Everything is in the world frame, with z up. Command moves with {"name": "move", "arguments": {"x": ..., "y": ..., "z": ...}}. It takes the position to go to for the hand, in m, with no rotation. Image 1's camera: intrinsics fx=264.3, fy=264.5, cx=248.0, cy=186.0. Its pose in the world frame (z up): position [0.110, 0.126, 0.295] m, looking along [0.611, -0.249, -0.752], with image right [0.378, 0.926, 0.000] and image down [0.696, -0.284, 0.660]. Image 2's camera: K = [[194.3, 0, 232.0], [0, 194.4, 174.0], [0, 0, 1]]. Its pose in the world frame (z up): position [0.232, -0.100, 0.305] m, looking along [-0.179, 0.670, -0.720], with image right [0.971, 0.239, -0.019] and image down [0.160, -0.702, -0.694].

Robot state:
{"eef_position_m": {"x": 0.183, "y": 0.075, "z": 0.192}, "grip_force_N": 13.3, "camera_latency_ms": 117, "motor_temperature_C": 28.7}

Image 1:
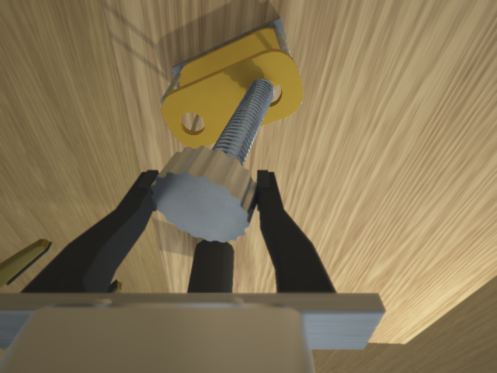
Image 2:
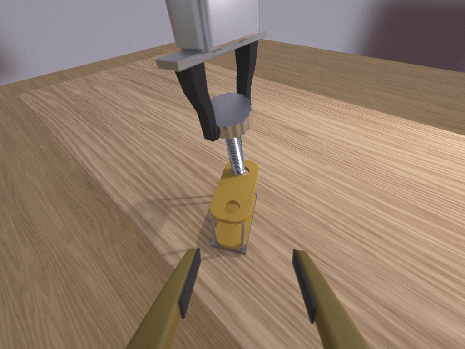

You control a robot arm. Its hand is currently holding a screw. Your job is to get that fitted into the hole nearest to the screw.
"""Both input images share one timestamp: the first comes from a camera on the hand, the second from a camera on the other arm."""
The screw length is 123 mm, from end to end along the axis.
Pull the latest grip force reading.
13.3 N
